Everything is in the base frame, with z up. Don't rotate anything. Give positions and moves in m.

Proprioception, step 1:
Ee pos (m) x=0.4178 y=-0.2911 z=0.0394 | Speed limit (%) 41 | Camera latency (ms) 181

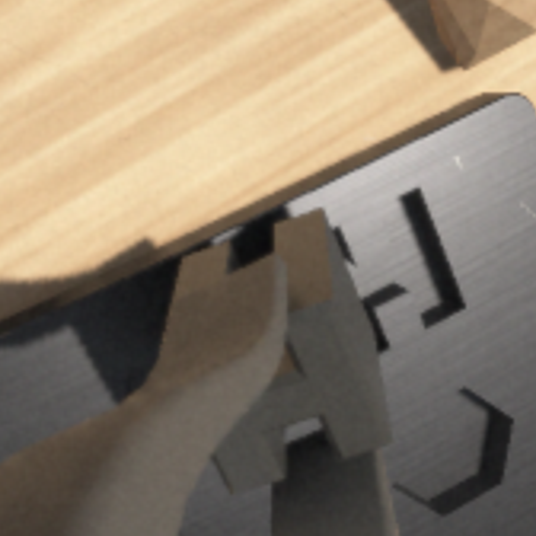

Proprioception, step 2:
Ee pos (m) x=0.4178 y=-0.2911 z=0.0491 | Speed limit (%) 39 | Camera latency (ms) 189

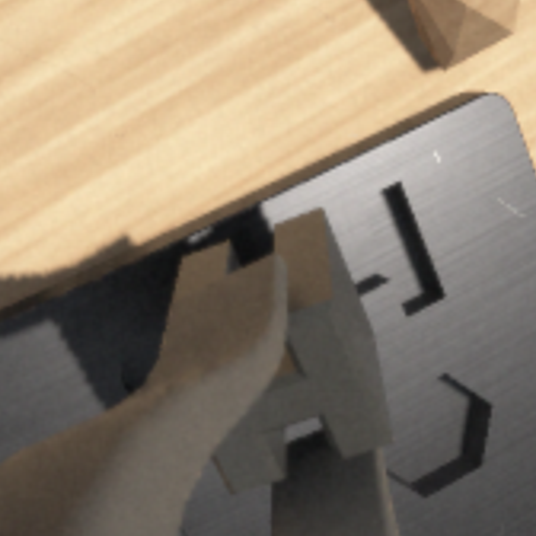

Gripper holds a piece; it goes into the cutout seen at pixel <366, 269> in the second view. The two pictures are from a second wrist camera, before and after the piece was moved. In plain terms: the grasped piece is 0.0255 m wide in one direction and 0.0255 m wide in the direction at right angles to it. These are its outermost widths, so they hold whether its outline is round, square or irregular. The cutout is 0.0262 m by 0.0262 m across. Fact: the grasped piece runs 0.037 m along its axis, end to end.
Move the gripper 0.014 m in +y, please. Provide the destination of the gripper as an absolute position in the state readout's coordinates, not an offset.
x=0.4178 y=-0.2771 z=0.0491

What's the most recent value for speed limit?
39%

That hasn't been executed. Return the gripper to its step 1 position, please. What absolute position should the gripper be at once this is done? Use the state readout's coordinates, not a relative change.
x=0.4178 y=-0.2911 z=0.0394
